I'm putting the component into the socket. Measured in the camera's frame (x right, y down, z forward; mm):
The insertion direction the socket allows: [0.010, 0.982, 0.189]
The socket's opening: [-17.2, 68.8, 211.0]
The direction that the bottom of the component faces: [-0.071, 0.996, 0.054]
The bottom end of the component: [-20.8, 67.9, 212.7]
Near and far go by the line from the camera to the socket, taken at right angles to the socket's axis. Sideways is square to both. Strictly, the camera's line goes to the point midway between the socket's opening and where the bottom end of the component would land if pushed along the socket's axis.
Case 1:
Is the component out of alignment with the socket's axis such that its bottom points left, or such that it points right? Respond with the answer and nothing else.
Left
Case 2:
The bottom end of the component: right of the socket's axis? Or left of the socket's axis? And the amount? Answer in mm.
Left, 3 mm
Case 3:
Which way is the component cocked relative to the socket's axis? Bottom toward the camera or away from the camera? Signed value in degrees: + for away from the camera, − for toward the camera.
-7
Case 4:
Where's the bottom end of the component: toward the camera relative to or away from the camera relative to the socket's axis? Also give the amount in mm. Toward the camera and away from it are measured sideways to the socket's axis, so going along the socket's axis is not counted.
Away, 2 mm
